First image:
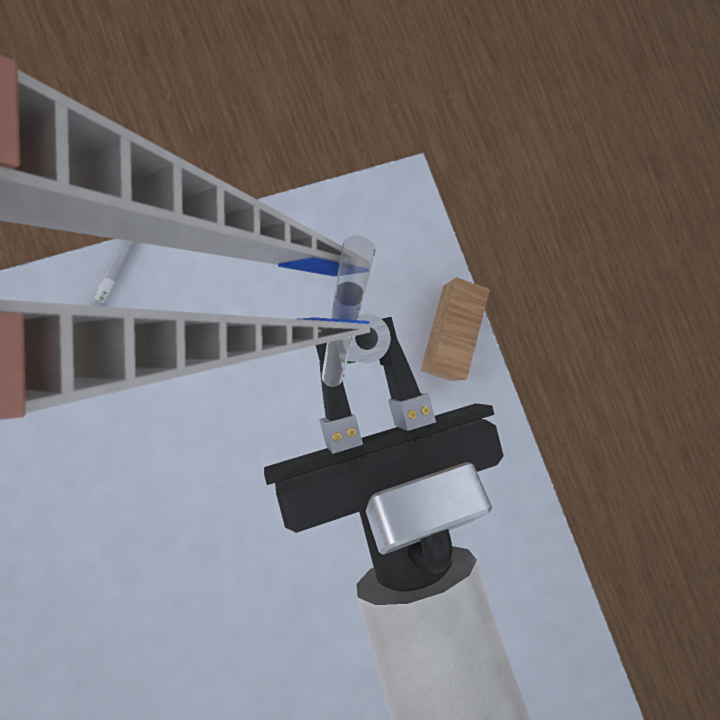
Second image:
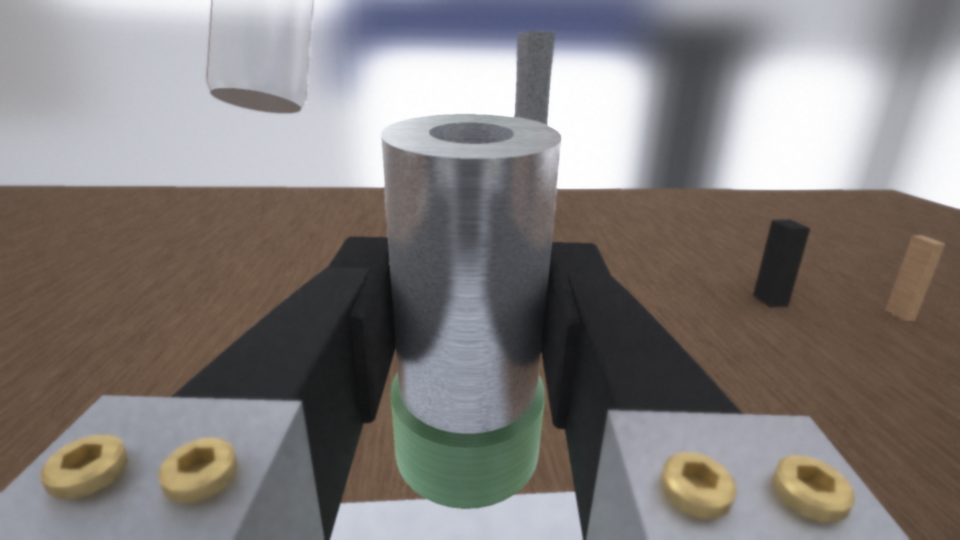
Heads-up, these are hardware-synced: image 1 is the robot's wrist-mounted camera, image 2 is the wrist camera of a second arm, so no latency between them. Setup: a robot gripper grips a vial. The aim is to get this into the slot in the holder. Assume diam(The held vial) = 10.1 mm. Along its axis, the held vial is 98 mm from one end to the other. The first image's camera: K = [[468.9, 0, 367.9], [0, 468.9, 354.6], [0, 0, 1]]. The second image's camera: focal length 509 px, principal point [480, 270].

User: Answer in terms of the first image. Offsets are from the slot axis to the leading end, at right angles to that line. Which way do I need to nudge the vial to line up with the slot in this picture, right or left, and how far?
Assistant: Right, 18.8 mm
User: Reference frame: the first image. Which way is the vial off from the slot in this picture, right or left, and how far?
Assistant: Left, 18.8 mm
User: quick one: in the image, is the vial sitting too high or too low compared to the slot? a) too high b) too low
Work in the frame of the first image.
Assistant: b
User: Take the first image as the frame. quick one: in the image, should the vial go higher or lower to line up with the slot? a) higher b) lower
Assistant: a
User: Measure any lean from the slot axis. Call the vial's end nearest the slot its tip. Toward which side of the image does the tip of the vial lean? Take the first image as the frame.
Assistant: Right
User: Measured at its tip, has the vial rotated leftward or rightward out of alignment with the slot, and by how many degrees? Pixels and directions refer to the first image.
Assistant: Rightward, 3°
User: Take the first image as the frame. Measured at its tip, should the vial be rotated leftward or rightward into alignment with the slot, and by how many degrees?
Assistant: Leftward, 3°
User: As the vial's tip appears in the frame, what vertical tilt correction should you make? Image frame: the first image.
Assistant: Tip tilted up
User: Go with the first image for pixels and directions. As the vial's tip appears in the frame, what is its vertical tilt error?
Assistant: Tip tilted down
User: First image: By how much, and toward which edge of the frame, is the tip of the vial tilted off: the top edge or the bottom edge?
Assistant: 27° toward the bottom edge
